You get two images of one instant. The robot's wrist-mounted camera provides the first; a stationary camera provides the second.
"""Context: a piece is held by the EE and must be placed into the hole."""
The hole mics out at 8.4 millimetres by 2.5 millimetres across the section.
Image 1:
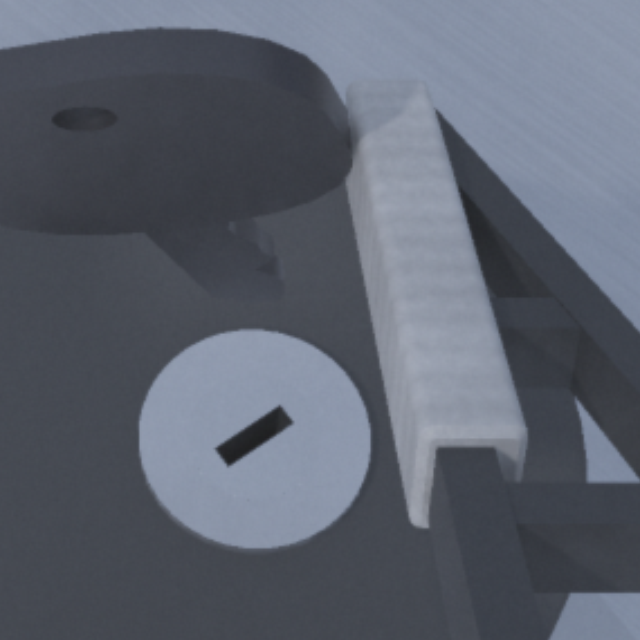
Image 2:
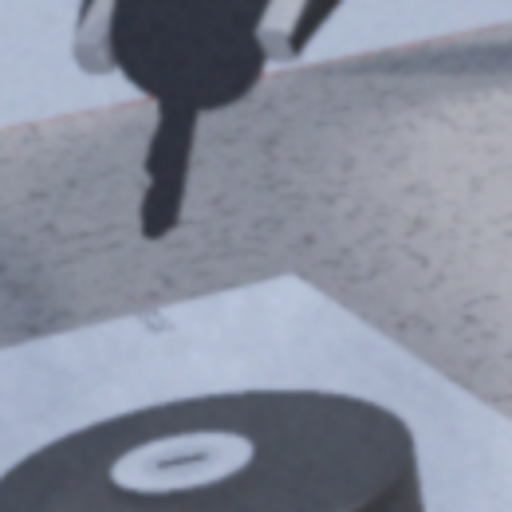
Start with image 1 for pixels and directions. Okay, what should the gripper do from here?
Tilt the piece's upper end 16 degrees right and 12 degrees to the far side, pivoting on its tip. Turn it 34 degrees counterclockwise, as seen from its upper end. Shift the piece 1.8 mm to the far side. Then guide it straight in.
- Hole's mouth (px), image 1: x=254, y=435
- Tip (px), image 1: x=267, y=290
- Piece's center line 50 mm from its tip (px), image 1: x=57, y=69
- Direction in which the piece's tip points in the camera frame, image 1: [0.31, 0.31, 0.90]
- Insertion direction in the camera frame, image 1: [0.02, 0.47, 0.88]
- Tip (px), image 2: x=151, y=237
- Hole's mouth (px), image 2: x=182, y=461
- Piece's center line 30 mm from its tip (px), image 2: x=183, y=61
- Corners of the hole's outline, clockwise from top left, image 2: x=156, y=463, x=206, y=453, x=207, y=458, x=157, y=468
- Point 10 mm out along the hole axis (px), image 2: x=172, y=405
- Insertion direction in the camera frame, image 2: [0.16, 0.96, 0.23]
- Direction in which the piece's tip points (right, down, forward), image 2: [-0.18, 0.96, 0.23]
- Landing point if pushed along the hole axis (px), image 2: x=191, y=457
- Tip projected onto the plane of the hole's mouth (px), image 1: x=247, y=451
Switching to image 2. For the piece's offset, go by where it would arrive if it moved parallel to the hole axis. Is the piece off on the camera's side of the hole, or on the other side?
the other side
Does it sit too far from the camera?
Yes.
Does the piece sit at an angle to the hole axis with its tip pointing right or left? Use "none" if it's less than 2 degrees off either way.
Left
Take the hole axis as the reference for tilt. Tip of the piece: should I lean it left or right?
Right.
